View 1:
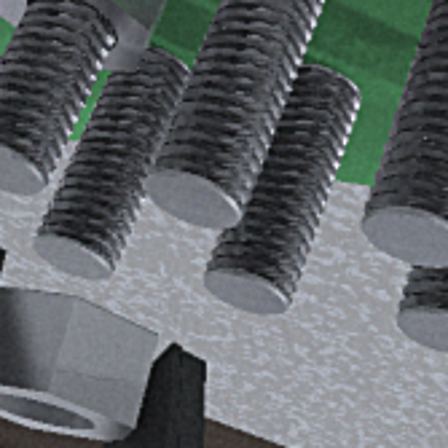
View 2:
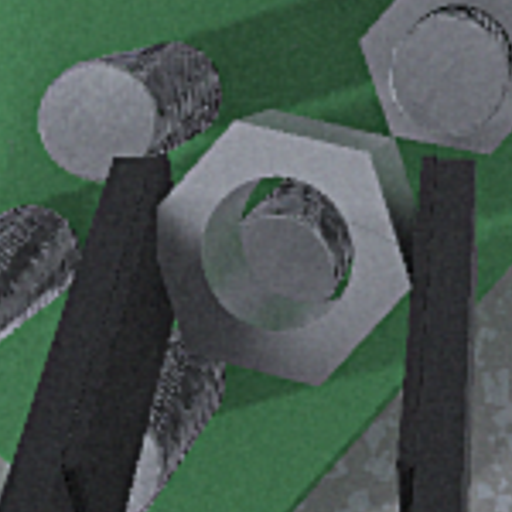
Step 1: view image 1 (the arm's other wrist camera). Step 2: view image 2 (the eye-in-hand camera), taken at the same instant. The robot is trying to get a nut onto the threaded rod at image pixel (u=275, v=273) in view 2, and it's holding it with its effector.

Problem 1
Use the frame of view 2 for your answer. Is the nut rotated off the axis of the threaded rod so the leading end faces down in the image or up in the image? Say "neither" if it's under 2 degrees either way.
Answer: neither

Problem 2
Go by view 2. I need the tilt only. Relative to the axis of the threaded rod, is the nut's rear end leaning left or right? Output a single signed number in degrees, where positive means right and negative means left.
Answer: -7

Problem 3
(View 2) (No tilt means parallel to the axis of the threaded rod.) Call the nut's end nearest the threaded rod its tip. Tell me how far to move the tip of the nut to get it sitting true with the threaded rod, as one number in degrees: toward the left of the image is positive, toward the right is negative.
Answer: 7°

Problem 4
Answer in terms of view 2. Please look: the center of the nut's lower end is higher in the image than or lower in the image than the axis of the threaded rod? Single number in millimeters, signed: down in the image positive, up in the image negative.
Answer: -7

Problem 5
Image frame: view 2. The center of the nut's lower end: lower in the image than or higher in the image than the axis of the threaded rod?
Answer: higher

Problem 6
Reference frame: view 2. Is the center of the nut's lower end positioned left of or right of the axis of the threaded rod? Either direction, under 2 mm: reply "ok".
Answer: right

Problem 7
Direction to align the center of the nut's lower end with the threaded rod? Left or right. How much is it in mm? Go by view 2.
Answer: 6 mm left
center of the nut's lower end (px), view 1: (65, 320)
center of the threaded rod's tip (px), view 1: (191, 203)
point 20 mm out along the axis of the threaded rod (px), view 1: (125, 367)
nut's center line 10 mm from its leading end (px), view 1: (38, 409)
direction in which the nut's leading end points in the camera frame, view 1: [0.22, -0.90, 0.38]
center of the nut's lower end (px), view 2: (310, 231)
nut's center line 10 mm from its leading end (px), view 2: (277, 253)
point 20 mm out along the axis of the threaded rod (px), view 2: (237, 323)
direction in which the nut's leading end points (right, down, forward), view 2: [0.11, -0.05, 0.99]
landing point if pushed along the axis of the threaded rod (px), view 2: (333, 201)
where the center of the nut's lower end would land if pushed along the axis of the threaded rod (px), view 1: (121, 193)
